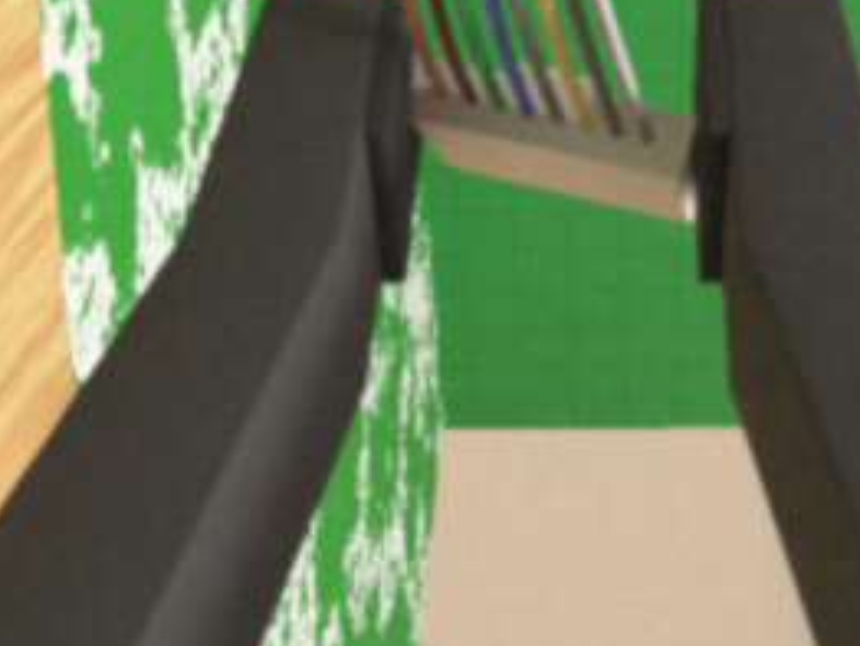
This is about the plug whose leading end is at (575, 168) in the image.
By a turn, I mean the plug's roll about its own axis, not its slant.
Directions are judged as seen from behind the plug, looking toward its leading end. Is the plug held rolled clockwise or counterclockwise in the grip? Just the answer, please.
Clockwise

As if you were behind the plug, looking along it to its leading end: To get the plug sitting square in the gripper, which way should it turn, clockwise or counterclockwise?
Counterclockwise

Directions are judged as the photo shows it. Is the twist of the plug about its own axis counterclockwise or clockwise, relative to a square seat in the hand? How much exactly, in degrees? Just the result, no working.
15° clockwise

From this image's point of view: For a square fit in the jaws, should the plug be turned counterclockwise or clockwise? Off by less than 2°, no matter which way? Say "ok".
Counterclockwise
